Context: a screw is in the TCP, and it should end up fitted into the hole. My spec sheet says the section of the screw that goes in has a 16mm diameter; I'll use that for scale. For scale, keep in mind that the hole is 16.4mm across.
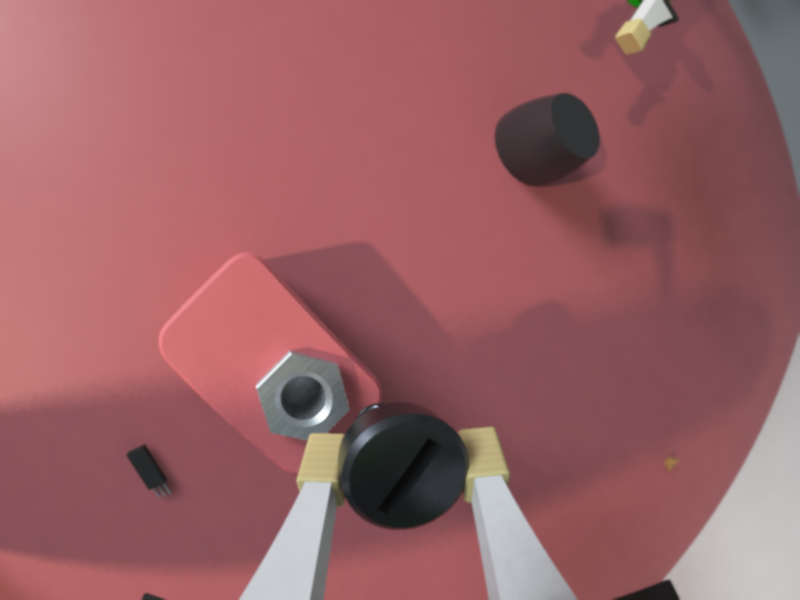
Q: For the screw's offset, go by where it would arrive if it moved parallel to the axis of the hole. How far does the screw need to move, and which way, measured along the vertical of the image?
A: 6.9 mm toward the top
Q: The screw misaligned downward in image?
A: Yes
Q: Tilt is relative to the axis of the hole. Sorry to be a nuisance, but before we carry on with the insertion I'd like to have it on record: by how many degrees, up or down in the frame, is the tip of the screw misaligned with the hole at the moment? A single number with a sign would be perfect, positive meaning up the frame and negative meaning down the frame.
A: -3°
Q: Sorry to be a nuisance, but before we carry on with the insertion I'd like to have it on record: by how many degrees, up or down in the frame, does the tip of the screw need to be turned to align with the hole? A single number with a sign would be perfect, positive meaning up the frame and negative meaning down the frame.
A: +3°
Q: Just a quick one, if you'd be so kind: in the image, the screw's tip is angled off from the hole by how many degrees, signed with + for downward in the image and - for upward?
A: +3°
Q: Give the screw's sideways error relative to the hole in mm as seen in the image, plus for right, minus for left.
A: +22.9 mm
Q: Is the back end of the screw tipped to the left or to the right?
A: left
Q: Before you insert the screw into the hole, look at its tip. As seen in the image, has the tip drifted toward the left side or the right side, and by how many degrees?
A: The right side, 8 degrees
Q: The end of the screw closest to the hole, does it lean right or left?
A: It leans right.
